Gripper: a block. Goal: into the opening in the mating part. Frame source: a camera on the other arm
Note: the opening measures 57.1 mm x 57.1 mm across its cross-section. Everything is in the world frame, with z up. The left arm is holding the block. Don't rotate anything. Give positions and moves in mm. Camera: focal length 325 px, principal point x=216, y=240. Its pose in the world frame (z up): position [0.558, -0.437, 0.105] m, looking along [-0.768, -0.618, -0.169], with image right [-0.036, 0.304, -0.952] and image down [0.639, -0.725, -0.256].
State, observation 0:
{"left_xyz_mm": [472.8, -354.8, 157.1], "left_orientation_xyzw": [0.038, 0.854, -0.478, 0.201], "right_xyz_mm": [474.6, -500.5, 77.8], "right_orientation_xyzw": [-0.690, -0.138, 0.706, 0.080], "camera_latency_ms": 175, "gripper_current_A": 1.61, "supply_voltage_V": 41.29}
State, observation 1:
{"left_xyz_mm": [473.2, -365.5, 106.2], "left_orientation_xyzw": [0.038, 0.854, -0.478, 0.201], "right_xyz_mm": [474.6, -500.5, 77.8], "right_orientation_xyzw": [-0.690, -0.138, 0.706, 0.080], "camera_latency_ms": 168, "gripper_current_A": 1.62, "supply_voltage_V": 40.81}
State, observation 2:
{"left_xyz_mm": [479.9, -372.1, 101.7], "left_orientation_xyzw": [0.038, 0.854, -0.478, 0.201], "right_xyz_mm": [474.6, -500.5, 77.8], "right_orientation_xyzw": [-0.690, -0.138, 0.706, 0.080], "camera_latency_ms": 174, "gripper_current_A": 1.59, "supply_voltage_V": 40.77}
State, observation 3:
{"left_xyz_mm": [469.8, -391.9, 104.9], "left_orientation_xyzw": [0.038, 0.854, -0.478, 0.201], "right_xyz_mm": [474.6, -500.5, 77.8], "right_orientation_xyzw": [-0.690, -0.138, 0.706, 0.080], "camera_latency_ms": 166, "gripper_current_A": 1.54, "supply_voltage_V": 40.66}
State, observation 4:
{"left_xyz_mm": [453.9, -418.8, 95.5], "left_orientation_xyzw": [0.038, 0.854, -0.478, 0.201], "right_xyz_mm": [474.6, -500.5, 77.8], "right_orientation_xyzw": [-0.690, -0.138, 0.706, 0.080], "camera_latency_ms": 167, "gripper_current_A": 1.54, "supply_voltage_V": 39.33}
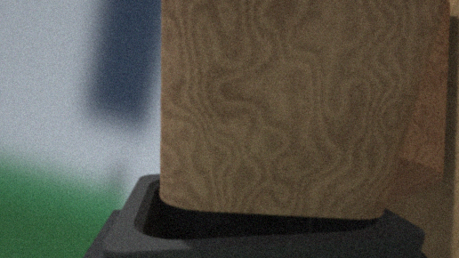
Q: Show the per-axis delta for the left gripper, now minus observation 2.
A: [-26.0, -46.7, -6.2]
